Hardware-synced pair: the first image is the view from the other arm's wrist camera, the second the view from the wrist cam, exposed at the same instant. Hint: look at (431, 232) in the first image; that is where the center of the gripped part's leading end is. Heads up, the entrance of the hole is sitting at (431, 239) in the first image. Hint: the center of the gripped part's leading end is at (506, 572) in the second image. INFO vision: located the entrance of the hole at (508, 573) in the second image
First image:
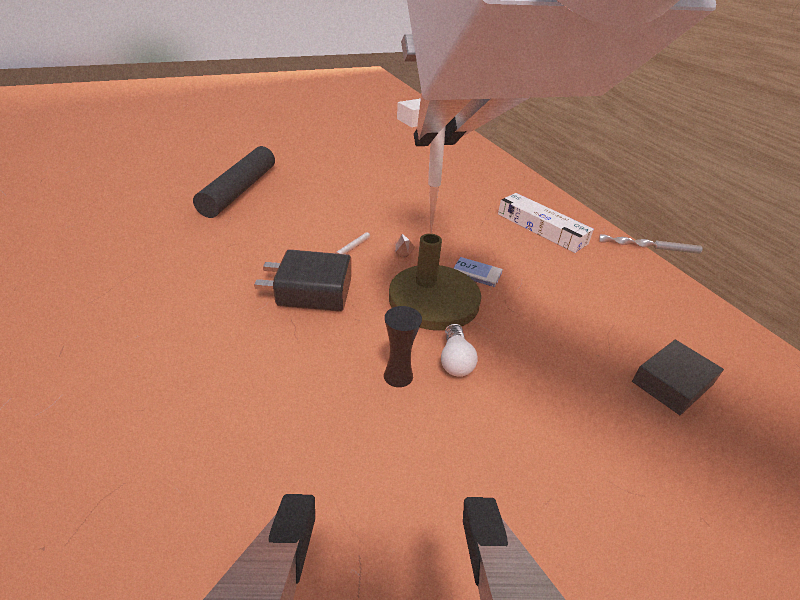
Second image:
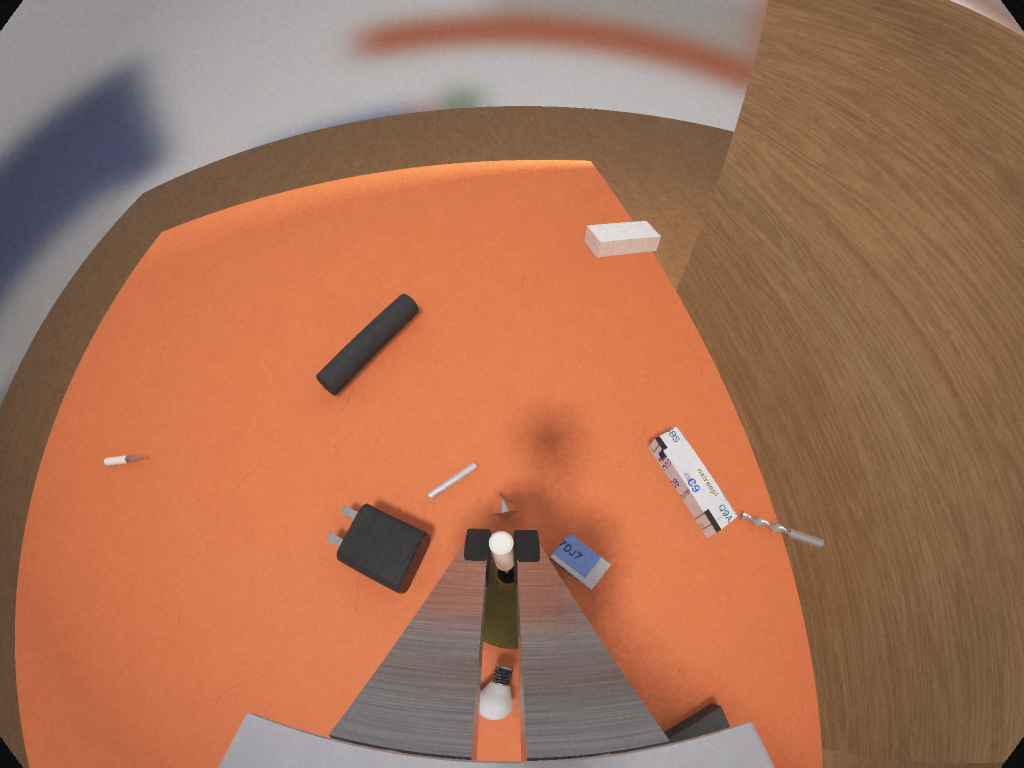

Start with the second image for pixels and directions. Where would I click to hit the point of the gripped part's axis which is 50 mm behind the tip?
(503, 556)
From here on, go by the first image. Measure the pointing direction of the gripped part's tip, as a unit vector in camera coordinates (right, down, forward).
[-0.02, 0.78, 0.63]
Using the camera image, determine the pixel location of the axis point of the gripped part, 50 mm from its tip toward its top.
(435, 163)
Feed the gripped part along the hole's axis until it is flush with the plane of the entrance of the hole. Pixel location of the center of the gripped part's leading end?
(430, 239)
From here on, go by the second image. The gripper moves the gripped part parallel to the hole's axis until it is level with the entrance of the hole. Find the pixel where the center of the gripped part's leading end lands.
(506, 573)
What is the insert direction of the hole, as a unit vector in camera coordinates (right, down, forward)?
[-0.02, 0.56, 0.82]
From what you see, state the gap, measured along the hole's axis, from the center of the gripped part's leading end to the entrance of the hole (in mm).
5.4 mm
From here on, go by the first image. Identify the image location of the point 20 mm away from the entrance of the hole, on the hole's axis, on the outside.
(434, 213)
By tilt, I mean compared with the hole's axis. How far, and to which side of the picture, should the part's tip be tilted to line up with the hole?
2° to the left
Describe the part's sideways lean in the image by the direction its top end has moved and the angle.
Left, 2°
